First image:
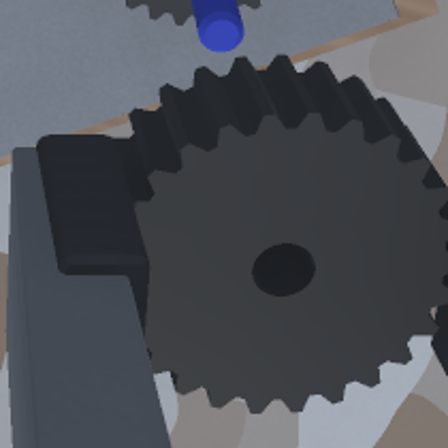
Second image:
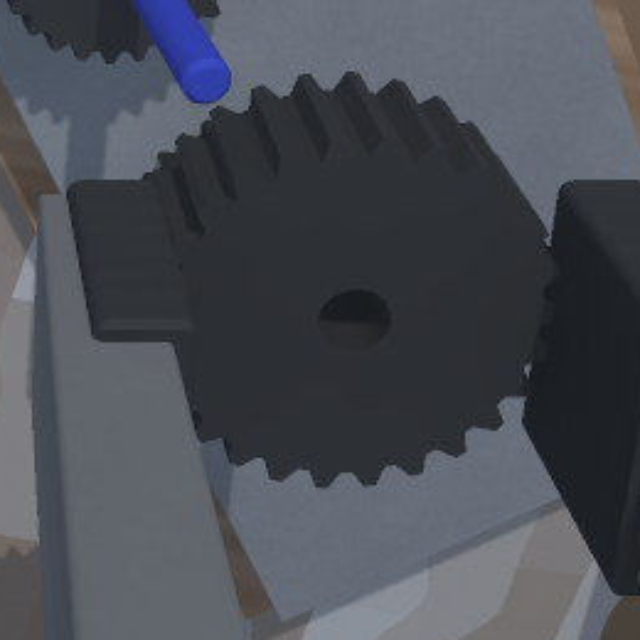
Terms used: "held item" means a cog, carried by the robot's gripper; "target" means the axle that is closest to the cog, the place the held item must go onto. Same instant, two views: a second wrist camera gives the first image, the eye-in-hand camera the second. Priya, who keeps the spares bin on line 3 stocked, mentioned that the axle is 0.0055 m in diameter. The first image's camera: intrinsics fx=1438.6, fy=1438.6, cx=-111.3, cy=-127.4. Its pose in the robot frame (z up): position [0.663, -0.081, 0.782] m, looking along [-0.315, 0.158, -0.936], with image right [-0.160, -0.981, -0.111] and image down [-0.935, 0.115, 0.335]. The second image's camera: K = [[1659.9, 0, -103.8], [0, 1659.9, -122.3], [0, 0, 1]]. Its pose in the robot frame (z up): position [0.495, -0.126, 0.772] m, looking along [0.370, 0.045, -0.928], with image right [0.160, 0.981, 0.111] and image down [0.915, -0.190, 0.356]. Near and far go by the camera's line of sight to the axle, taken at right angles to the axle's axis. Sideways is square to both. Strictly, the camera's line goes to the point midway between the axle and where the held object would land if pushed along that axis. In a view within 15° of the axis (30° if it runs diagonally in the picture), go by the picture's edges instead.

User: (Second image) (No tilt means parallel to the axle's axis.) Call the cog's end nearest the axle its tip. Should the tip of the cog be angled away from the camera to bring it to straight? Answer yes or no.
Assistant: no
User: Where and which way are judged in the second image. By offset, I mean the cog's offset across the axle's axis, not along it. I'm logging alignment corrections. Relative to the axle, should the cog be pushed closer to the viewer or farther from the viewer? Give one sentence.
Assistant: It should be pushed farther from the viewer.
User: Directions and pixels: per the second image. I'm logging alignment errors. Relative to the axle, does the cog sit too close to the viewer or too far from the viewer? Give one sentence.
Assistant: It sits too close to the viewer.
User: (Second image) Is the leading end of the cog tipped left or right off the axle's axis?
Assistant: right
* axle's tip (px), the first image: [221, 34]
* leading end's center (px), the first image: [255, 202]
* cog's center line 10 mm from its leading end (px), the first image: [280, 263]
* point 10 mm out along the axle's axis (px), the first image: [231, 73]
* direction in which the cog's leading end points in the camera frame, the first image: [0.00, -0.35, 0.94]
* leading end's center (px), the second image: [321, 243]
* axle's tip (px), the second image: [208, 84]
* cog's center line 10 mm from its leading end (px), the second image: [351, 313]
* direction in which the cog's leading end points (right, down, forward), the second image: [0.00, -0.35, 0.94]
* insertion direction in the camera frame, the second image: [-0.11, -0.36, 0.93]
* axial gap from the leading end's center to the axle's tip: 33 mm
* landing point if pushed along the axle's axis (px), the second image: [210, 65]
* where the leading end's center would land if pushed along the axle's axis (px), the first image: [220, 51]
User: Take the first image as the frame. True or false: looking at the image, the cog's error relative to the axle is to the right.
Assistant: False
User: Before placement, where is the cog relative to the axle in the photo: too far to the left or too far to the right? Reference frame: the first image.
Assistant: It's too far to the left.
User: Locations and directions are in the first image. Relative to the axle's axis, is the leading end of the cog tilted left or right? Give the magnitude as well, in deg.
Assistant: left, 6.0°
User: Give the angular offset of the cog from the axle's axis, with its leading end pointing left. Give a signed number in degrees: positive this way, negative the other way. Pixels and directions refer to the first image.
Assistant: 6.0
